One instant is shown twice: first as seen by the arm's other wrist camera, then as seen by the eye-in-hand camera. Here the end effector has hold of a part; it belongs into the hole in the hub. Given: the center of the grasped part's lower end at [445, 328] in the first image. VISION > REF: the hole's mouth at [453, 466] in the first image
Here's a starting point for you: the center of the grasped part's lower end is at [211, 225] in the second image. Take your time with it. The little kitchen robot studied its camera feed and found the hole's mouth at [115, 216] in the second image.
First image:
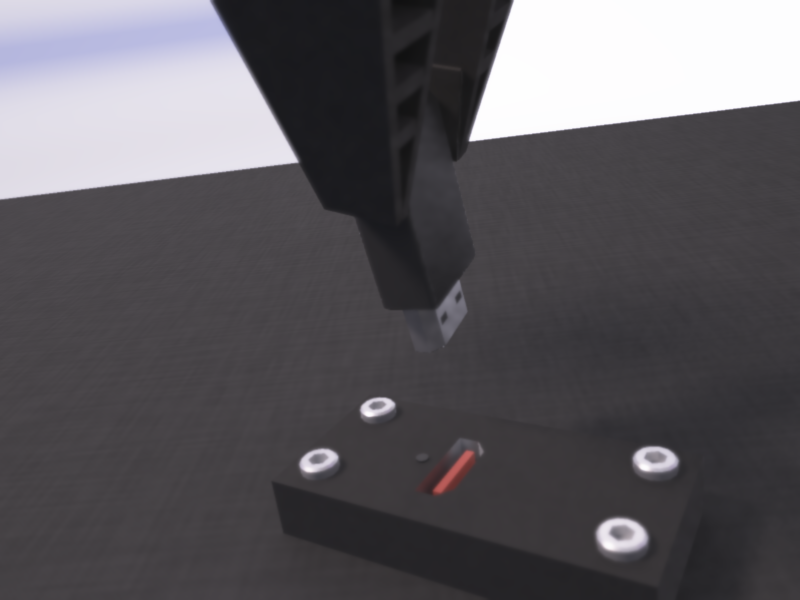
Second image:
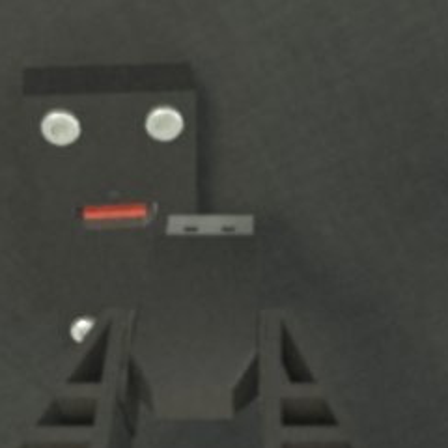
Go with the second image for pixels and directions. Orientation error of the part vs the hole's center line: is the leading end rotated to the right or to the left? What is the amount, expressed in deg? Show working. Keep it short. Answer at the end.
Leading end at [211, 225]
30 mm back along its center line: [199, 344]
If it were straight, that would be at [237, 350]
The difference has a component of 37.2 px to the left
At about 6.97 px/mm, that's 37.2 / 6.97 = 5.3 mm
Its tail end leans asin(5.3 / 30) = 10° that way, so its leading end points to the right
Answer: Right, 10 degrees
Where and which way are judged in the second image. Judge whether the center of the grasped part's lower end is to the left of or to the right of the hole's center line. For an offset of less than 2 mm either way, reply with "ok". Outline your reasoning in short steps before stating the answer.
Leading end at [211, 225], hole at [115, 216]
Gap along the axis ≈ 14.9 mm
Pushed straight in, it lands at [201, 175]
Its miss has a component of 90.9 px to the right
Scale that way ≈ 5.5 px/mm
Offset = 90.9 / 5.5 = 16.5 mm
Answer: Right
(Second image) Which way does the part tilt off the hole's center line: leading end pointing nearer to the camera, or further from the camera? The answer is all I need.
Further
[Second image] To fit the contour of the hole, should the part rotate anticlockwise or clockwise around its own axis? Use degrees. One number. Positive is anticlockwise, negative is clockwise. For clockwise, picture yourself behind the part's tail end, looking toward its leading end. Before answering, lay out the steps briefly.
Across its leading end, its midline runs from [170, 225] to [253, 225]
Matched to the hole, that would run from [170, 223] to [253, 227]
So it's rolled about 3° anticlockwise
Answer: -3
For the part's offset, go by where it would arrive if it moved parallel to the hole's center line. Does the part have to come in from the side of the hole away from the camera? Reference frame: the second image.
No
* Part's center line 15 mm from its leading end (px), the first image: [422, 249]
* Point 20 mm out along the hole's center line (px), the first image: [439, 347]
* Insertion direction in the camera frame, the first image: [0.13, 0.92, 0.36]
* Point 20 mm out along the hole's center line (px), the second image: [120, 287]
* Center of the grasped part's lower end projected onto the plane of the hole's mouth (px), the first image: [454, 406]
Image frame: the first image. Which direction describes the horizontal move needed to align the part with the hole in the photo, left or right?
Left
